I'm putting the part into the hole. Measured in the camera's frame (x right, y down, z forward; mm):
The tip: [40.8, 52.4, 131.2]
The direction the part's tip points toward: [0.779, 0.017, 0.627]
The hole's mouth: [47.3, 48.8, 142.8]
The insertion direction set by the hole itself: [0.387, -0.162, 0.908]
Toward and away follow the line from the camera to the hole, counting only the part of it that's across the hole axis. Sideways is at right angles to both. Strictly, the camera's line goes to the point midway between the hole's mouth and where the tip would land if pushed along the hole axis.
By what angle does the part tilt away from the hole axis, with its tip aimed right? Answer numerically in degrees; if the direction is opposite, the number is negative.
29
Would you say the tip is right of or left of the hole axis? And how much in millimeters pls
1.1 mm left
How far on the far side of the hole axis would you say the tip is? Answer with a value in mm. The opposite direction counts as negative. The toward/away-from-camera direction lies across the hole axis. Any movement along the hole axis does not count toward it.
1.6
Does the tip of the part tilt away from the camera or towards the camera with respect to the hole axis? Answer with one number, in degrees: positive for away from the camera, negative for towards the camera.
5
